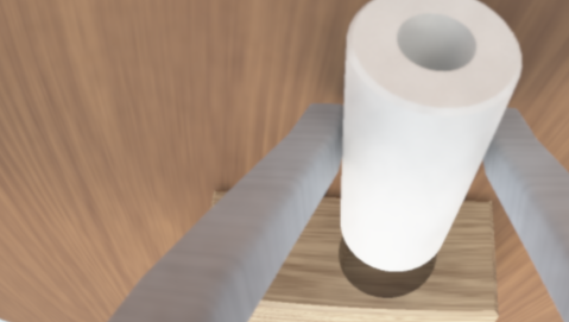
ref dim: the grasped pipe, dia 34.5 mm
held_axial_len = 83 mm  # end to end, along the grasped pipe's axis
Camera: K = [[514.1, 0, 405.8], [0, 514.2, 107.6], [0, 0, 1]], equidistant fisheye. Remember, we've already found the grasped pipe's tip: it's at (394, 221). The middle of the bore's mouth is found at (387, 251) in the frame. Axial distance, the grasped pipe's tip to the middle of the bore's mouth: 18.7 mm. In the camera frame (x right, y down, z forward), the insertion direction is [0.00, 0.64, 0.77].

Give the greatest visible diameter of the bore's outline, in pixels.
98
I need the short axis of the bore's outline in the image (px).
89
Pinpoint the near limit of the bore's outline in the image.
(389, 298)
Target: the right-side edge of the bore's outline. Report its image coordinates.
(436, 249)
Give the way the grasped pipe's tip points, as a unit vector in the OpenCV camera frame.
[-0.12, 0.60, 0.79]
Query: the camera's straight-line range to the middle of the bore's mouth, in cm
18.3 cm
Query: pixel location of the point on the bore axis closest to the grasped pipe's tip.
(385, 228)
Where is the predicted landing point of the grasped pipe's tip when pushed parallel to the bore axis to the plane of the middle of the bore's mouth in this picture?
(394, 244)
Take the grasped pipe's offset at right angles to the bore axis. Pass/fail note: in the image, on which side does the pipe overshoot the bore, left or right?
Right
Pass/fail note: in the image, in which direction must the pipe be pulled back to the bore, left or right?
Left
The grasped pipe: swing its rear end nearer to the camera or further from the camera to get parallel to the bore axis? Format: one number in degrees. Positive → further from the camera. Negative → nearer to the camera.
3
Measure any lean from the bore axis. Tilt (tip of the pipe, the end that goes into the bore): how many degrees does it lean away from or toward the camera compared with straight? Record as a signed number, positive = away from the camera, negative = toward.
3°
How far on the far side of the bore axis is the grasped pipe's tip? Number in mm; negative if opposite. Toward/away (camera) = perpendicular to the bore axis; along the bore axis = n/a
2.6
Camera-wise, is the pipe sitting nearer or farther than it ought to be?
farther
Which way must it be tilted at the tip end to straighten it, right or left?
right
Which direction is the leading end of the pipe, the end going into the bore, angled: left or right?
left
